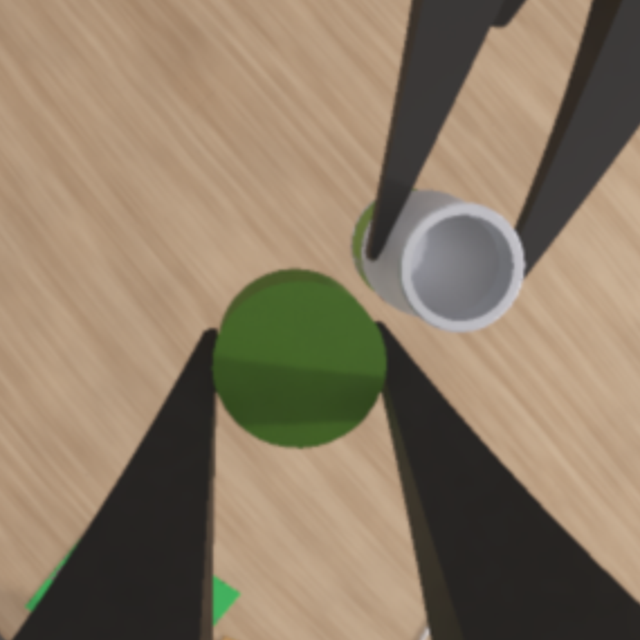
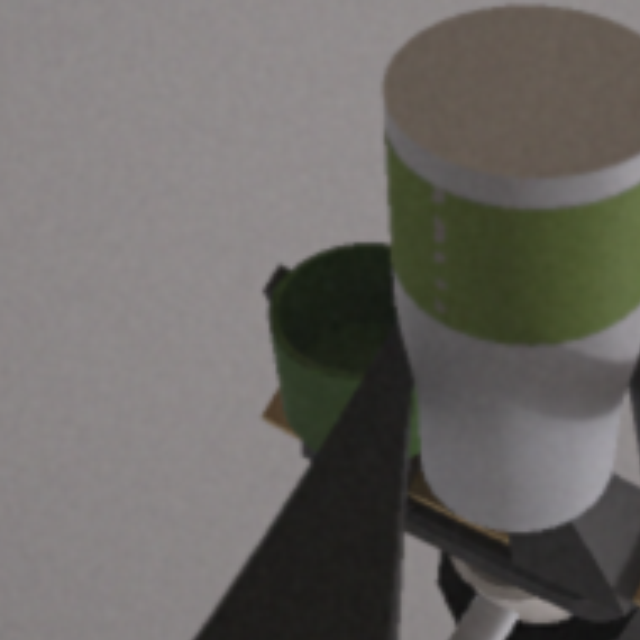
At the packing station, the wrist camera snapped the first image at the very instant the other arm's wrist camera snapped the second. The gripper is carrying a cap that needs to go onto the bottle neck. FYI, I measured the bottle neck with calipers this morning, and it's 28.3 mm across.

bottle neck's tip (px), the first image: (463, 268)
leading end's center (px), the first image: (294, 343)
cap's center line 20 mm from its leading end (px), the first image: (299, 364)
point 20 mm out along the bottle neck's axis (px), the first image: (489, 278)
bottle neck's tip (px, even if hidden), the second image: (517, 455)
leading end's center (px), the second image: (364, 306)
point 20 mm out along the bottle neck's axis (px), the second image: (513, 529)
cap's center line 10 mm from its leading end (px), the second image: (367, 347)
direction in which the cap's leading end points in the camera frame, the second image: [0.00, -0.81, -0.59]
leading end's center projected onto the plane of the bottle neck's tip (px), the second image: (364, 305)
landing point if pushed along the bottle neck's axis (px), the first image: (294, 343)
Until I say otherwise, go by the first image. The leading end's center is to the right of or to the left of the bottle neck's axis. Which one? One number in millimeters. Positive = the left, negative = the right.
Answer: 36.4
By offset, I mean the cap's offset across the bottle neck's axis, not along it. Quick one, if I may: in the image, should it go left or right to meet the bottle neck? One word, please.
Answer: right
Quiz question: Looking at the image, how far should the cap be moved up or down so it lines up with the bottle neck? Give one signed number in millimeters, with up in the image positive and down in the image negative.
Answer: +15.5 mm
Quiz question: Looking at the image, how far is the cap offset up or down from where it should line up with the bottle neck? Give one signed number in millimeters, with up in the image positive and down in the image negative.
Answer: -15.5 mm
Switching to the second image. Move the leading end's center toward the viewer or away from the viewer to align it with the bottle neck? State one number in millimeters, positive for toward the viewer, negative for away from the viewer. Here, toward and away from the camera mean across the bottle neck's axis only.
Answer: 32.1
